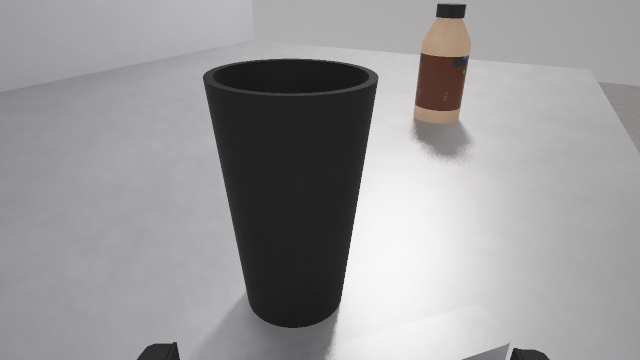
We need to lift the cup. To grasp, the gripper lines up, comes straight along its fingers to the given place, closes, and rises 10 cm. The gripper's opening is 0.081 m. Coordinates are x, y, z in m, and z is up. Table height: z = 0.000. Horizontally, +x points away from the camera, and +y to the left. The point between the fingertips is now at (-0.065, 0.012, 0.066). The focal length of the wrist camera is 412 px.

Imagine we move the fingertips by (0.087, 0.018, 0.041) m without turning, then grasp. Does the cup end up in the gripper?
Yes

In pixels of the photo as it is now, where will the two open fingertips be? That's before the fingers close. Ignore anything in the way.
(186, 93) and (394, 96)

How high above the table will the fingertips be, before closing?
0.107 m

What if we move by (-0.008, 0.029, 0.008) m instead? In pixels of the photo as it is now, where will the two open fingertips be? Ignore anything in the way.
(30, 352) and (402, 358)

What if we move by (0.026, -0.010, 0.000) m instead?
(239, 281) and (508, 285)

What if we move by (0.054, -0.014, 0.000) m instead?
(263, 230) and (487, 234)
